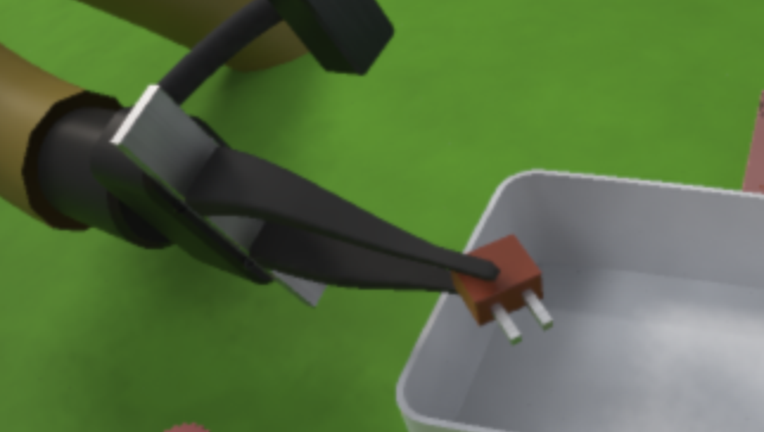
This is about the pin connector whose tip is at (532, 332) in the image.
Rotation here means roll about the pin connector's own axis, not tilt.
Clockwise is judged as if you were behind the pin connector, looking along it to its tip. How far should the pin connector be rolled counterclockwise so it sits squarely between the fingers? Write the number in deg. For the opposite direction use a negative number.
-21
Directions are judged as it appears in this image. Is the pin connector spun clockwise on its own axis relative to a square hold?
Yes
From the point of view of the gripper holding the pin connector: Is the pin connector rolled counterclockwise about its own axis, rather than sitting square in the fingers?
Yes
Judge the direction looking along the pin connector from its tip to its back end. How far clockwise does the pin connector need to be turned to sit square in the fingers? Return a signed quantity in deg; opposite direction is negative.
-21
